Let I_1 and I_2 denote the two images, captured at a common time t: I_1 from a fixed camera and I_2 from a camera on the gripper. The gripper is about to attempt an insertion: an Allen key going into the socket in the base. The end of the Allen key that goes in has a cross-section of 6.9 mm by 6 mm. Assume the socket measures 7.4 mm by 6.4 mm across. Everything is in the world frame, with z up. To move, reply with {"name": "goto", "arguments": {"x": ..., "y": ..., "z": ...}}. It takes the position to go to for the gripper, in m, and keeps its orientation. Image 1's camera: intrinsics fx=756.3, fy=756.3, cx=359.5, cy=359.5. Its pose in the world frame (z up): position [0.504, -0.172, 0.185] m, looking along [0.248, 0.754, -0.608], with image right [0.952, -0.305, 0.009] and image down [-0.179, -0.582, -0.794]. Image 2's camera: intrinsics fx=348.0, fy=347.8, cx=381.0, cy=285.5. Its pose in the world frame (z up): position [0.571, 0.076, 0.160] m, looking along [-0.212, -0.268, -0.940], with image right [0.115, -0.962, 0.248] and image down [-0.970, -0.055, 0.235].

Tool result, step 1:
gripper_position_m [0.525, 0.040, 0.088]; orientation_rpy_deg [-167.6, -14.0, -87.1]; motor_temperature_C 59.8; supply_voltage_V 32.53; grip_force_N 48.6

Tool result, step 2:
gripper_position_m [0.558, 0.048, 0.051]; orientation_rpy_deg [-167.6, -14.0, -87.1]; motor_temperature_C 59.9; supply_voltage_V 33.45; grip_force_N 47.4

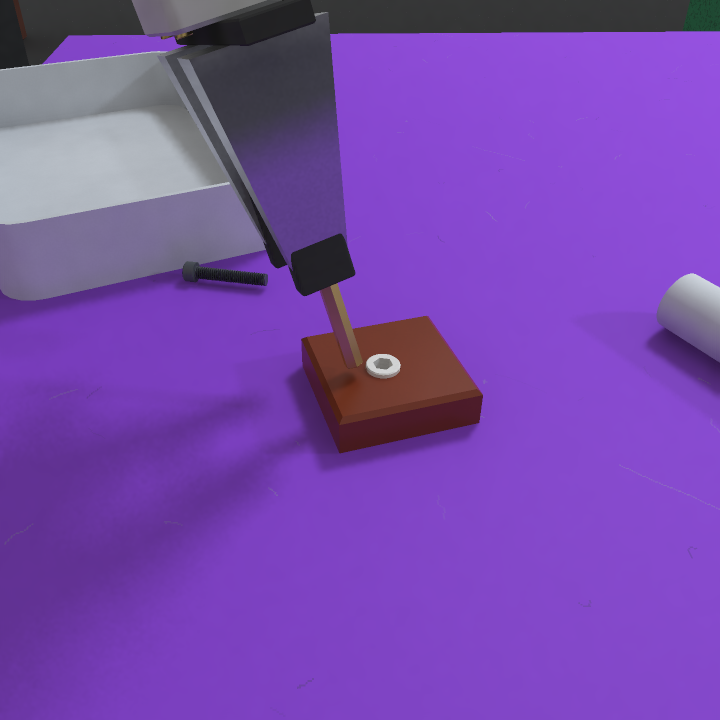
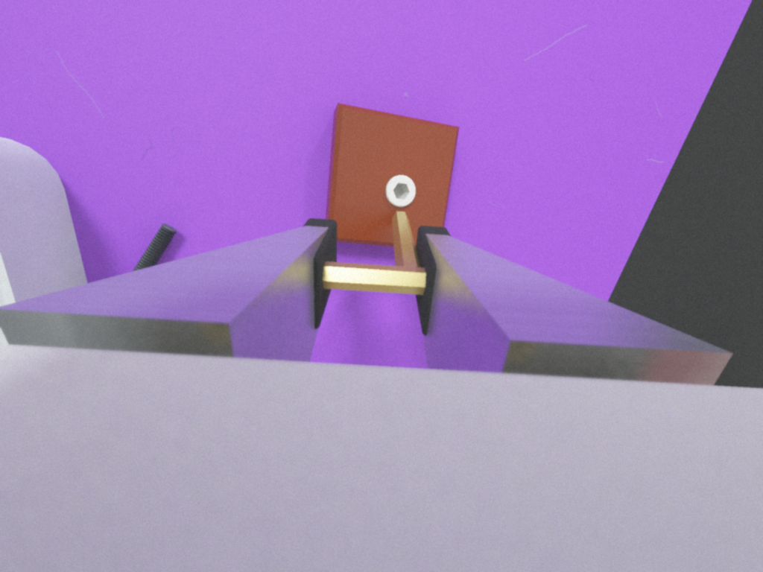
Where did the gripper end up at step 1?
[0.525, 0.040, 0.088]
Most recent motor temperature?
59.9 C
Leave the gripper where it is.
{"name": "goto", "arguments": {"x": 0.558, "y": 0.048, "z": 0.051}}
